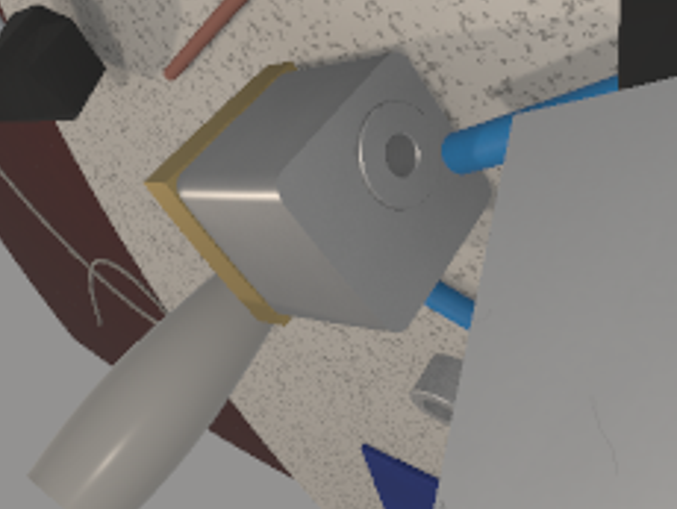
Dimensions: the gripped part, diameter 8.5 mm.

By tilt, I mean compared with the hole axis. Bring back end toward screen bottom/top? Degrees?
Toward screen bottom, 7°
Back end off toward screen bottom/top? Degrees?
Toward screen top, 7°
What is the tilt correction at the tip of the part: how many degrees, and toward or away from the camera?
12° toward the camera
